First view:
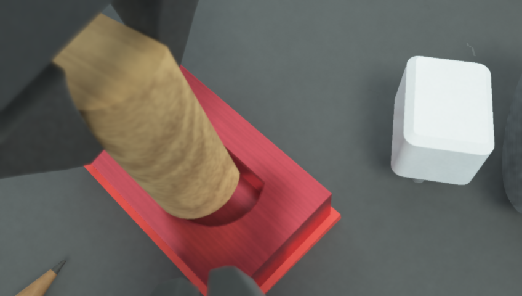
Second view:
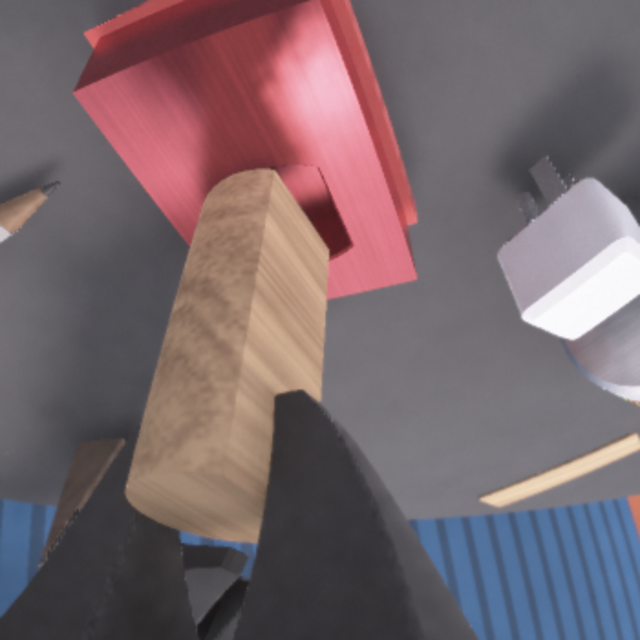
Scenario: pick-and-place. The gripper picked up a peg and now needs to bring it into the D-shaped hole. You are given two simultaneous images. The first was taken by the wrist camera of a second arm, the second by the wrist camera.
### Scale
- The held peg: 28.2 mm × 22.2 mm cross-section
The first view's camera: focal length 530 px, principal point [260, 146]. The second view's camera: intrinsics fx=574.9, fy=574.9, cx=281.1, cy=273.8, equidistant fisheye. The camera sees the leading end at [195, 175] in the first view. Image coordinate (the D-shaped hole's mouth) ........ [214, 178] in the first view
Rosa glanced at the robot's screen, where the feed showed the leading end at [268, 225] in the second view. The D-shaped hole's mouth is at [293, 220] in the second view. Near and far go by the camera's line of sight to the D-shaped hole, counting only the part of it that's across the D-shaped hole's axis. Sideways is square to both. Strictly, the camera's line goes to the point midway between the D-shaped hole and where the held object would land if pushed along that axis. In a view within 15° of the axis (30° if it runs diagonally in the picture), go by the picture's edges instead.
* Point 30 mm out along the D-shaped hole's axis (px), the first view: [195, 134]
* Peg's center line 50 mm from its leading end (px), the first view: [125, 82]
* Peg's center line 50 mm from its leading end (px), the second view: [233, 448]
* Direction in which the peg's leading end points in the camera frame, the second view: [0.09, -0.72, 0.68]
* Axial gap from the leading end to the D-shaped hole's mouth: 3.0 mm
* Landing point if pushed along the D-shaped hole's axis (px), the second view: [269, 214]
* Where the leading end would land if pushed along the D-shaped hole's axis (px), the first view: [197, 179]
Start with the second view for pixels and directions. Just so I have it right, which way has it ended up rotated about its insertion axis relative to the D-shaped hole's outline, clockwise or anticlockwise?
Anticlockwise
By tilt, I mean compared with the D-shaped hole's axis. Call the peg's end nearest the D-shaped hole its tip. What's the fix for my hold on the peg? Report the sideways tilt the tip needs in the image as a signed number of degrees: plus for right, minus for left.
-5°
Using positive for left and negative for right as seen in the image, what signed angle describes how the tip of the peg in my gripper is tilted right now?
-5°
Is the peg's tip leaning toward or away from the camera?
It's leaning away from the camera.
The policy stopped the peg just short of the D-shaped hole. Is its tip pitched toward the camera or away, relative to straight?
Its tip is pitched away from the camera.
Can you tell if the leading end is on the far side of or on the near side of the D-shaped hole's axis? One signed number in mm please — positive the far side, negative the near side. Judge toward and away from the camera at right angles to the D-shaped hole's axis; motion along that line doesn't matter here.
-2.0
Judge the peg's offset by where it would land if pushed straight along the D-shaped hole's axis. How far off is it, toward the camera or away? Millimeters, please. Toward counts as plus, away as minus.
+2.0 mm
